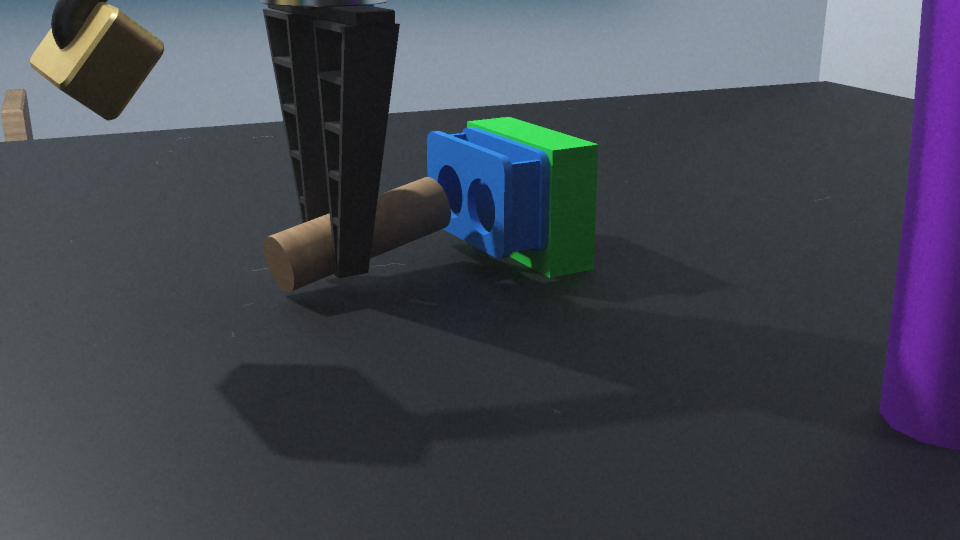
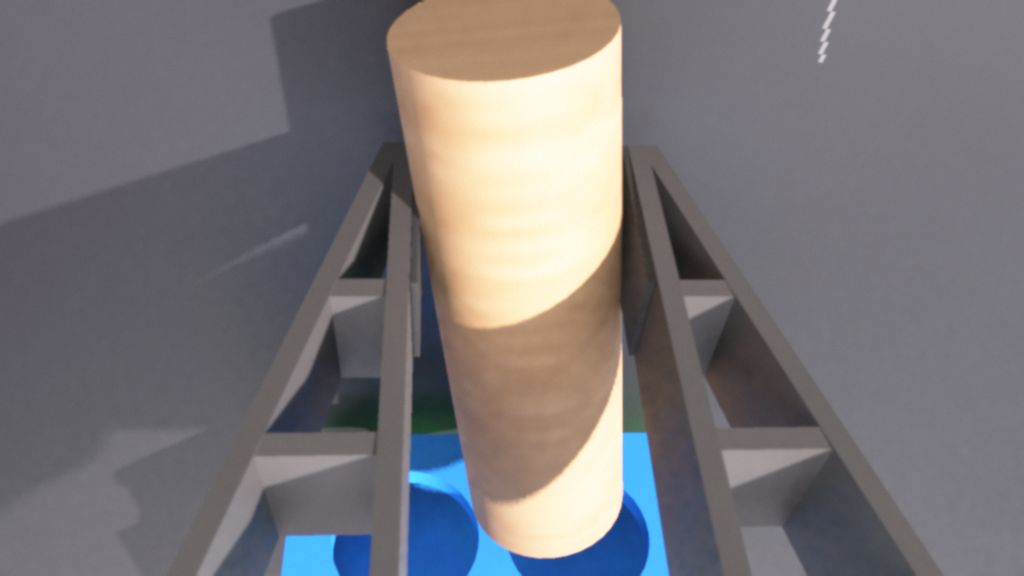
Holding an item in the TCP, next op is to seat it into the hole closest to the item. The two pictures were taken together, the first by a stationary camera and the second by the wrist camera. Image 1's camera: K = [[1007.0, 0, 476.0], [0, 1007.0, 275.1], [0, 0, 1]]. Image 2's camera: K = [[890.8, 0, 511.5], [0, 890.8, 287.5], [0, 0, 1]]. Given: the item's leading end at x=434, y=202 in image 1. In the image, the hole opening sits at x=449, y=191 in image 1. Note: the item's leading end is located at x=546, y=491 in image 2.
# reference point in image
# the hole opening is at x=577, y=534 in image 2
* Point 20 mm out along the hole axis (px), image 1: x=414, y=196
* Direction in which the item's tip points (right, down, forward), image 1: [0.78, -0.35, 0.52]
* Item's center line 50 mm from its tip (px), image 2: x=526, y=283
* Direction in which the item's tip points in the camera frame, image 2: [0.08, 0.76, 0.65]
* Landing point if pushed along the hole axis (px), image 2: x=539, y=522
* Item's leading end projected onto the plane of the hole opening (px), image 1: x=456, y=199

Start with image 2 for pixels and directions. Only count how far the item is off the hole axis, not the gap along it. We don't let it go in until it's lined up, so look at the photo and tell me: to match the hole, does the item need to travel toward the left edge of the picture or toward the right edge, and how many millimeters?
Toward the right edge, 7.6 mm

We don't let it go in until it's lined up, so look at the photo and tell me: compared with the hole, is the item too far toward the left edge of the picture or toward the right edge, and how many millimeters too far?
Toward the left edge, 7.6 mm

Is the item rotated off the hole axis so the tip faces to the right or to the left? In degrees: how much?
Right, 11°

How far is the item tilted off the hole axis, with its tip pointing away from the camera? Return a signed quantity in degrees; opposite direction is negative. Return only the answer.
-6

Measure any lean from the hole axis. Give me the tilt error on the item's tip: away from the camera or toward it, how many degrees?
Toward the camera, 6°
